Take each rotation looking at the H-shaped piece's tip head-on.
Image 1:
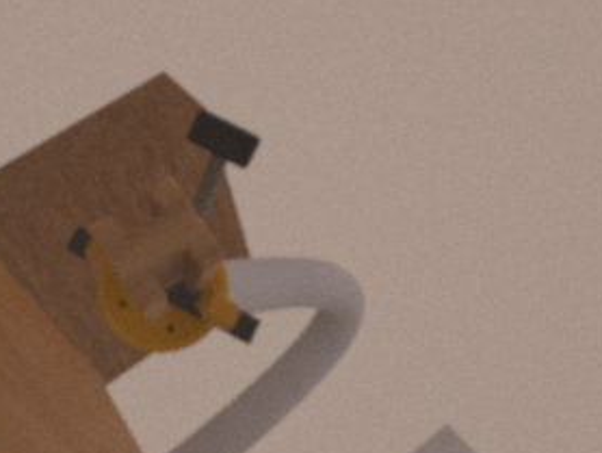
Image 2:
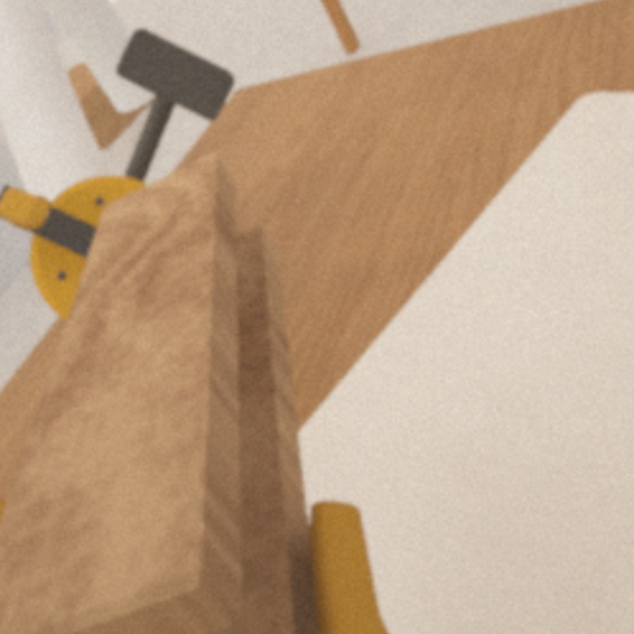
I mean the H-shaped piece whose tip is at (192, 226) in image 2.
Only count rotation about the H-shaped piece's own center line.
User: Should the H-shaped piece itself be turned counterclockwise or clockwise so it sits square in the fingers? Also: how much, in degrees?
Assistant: 28 degrees counterclockwise
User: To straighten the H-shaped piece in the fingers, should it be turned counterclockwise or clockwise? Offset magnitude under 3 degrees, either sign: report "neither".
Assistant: Counterclockwise
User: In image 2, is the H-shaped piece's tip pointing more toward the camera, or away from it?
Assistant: Away
